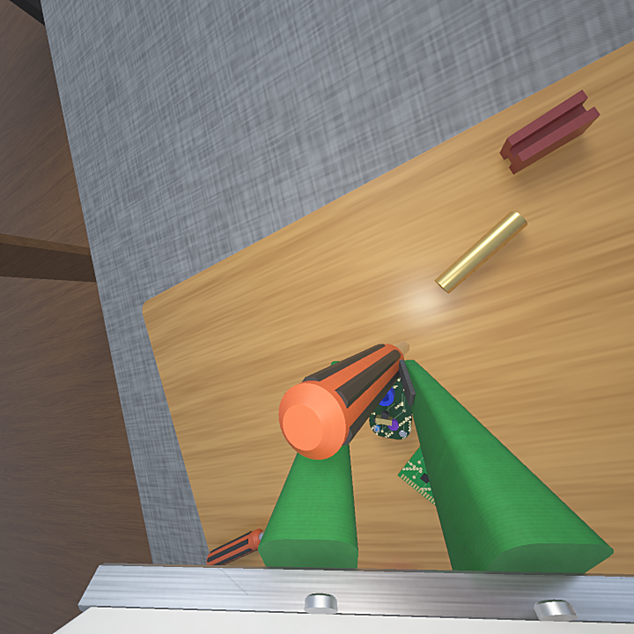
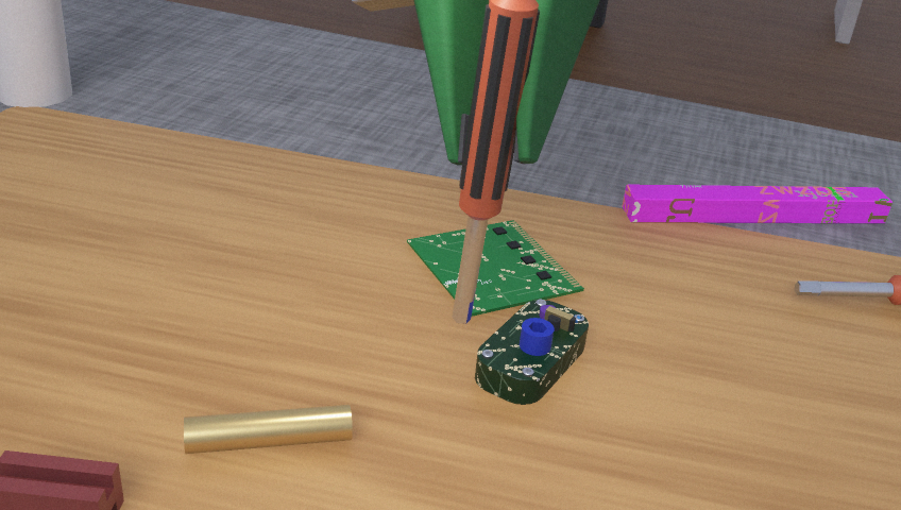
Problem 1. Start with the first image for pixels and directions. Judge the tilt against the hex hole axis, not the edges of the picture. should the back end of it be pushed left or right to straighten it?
right
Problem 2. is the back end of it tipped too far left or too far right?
left
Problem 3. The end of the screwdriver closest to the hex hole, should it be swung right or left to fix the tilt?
It should be swung left.
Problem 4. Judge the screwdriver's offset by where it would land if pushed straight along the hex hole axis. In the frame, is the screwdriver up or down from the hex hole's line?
It's up from the line in the frame.
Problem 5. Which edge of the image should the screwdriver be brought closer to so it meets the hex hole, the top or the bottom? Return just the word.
bottom
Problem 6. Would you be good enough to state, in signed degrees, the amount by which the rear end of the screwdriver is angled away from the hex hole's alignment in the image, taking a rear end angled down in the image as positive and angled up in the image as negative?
-2°
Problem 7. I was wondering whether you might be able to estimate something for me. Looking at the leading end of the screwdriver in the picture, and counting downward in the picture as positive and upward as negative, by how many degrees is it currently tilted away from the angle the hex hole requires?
+2°
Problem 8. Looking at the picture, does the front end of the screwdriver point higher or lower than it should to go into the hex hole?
lower
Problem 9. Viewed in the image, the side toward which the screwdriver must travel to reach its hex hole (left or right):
Left
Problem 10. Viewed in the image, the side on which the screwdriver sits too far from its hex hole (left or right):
Right
